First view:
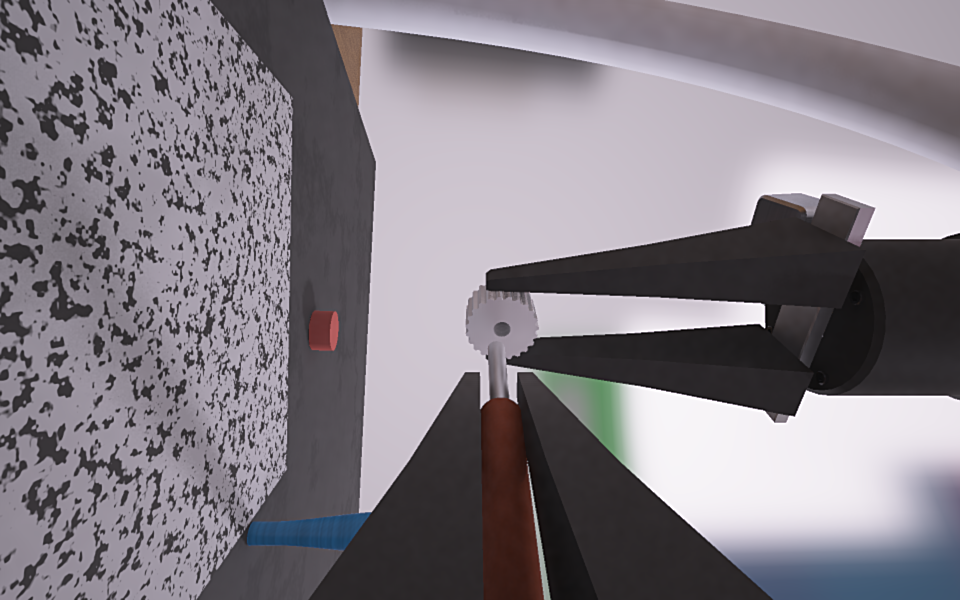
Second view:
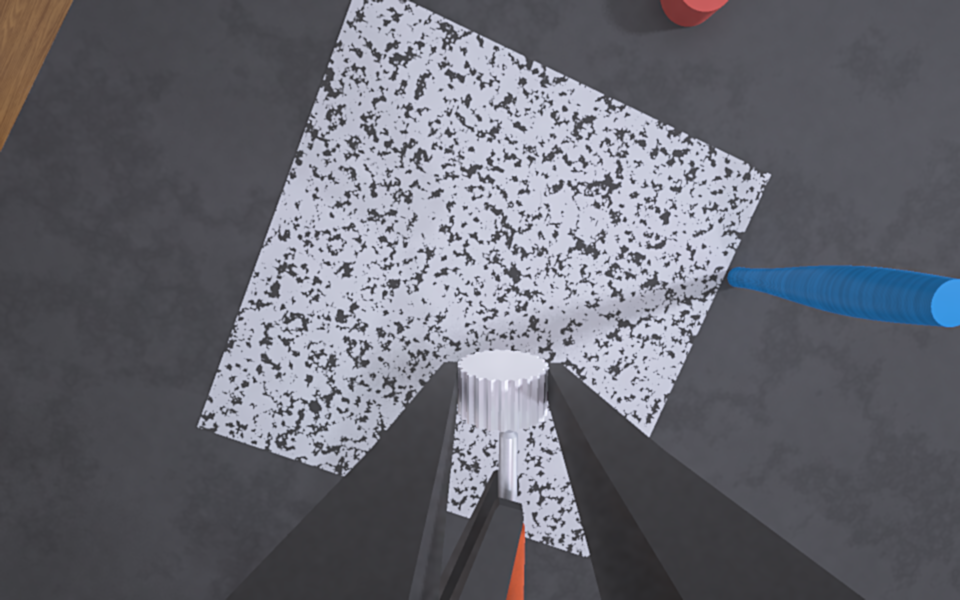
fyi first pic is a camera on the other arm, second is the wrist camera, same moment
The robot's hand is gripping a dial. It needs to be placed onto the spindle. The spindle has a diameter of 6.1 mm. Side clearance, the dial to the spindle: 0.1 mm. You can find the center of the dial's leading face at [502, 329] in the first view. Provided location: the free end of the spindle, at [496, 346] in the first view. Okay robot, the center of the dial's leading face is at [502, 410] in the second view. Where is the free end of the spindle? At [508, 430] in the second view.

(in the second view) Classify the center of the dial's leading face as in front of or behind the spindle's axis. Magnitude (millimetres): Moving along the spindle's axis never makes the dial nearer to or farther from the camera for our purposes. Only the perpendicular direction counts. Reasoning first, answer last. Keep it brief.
The second view: leading end at [502, 410], spindle at [508, 430]
The first view: leading end at [502, 329], spindle at [496, 346]
Let g be the gap along the axis, d the offset away from the second view's camera, and s the offset to the right in the second view
s ≈ -2.1 mm
In the second view it looks 5.9 mm out along the axis: 0.88 g + 0.47 d = 5.9
In the first view it looks 2.6 mm across the axis (right is positive): -1.0 d - 0.01 s = 2.6
Solving: g = 8.1 mm, d = -2.6 mm
So: 2.6 mm in front
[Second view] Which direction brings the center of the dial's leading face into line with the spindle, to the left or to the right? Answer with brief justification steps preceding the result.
Leading end at [502, 410], spindle at [508, 430]
Gap along the axis ≈ 8.1 mm
Pushed straight on, it lands at [501, 434]
Its miss has a component of 6.6 px to the left
Scale that way ≈ 3.16 px/mm
Offset = 6.6 / 3.16 = 2.1 mm
So: right
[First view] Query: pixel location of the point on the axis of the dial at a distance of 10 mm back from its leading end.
[500, 316]
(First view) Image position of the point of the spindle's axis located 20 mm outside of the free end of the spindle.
[494, 318]
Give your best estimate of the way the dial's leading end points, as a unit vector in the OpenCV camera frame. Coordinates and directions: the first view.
[0.00, 0.46, -0.89]
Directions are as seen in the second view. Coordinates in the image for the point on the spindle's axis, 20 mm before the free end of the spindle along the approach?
[509, 371]
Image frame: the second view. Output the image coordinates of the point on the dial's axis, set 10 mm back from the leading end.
[502, 380]
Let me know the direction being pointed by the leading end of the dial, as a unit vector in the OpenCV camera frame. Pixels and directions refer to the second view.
[0.00, 0.98, 0.21]
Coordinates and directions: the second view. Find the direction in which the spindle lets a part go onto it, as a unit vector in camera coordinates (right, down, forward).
[0.00, 0.98, 0.21]
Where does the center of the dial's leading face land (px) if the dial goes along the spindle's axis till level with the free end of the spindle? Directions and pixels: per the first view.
[503, 341]
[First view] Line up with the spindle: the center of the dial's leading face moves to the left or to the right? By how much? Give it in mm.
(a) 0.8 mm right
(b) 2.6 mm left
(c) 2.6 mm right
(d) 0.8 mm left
b
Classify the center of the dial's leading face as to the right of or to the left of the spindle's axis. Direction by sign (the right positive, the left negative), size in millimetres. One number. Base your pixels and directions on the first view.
+2.6
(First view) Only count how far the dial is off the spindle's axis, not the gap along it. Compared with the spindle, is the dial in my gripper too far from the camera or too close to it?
It's too close to the camera.
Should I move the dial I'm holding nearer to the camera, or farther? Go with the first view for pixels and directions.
I should move it farther.
